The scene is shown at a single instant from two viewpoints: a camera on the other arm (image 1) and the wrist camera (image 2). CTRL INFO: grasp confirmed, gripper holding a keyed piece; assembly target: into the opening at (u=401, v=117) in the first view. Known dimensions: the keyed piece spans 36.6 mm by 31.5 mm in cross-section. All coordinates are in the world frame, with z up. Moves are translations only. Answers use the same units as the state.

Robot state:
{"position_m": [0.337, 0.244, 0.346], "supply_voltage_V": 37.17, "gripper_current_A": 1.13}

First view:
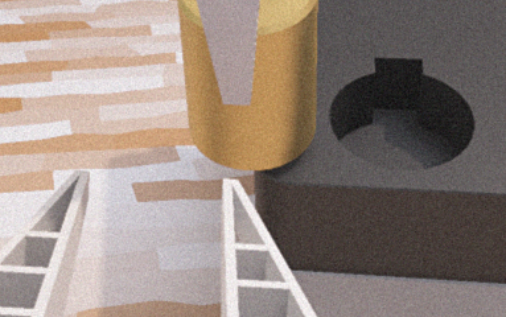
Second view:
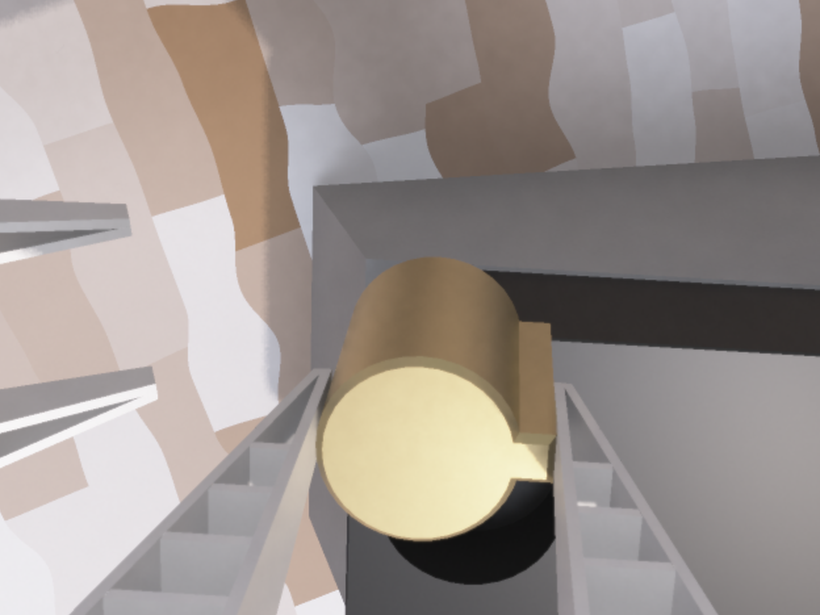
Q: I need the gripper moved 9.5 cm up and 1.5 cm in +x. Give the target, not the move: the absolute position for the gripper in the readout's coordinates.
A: [0.352, 0.244, 0.441]
